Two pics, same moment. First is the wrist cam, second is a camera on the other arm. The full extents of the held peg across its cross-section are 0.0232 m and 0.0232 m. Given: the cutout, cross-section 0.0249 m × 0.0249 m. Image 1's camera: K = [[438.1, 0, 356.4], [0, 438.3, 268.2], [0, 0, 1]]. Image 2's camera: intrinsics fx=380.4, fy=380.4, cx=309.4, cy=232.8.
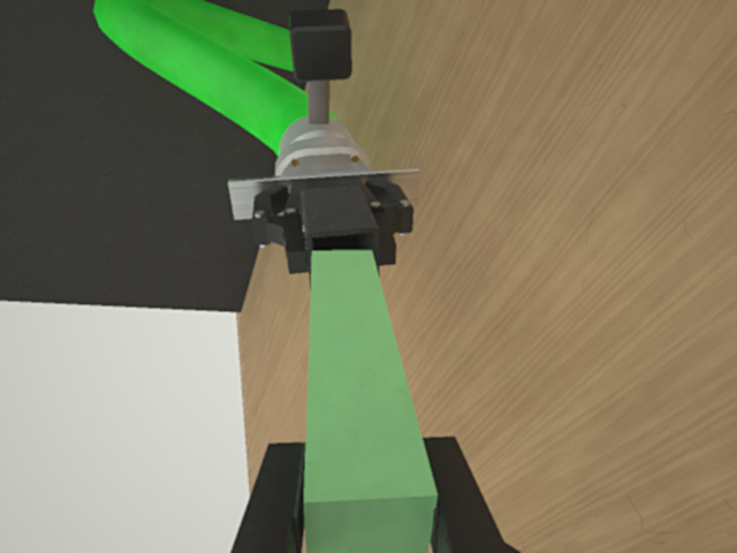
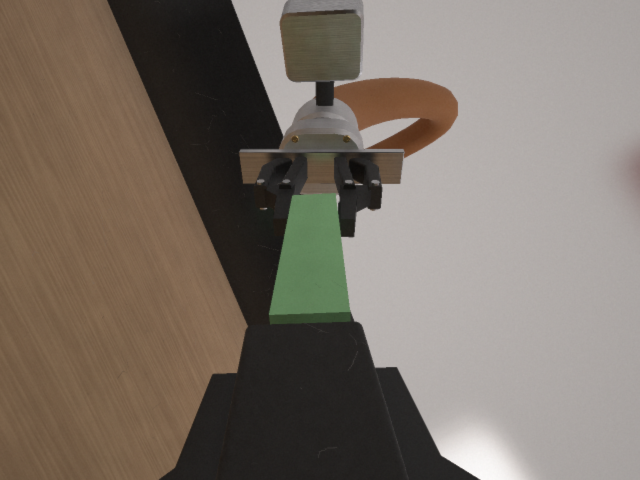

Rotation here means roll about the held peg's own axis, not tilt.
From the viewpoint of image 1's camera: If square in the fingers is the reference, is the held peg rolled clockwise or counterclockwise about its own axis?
Clockwise
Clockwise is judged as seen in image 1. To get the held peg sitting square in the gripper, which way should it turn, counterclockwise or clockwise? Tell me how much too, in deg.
Counterclockwise, 3 deg
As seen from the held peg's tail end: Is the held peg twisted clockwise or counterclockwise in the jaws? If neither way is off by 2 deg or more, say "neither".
Clockwise
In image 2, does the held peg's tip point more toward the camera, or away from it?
Toward
